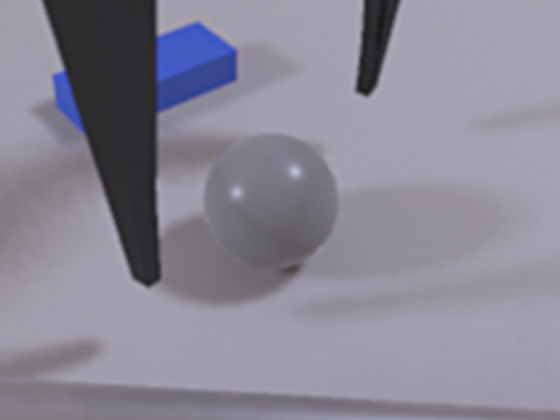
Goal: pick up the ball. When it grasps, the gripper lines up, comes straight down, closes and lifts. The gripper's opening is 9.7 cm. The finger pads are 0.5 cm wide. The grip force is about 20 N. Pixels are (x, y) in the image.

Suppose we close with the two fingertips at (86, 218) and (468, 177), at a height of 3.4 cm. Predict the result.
The fingers miss it, and close on air.
